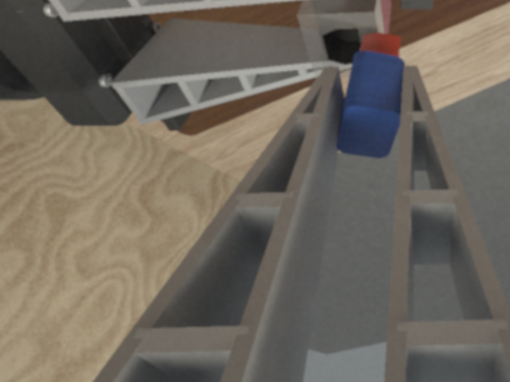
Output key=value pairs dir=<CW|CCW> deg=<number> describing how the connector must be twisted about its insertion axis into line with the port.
dir=CCW deg=17
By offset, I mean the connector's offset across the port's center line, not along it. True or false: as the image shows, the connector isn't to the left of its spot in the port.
True
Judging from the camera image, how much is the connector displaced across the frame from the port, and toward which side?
12.0 mm toward the right
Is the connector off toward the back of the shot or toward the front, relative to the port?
Toward the front
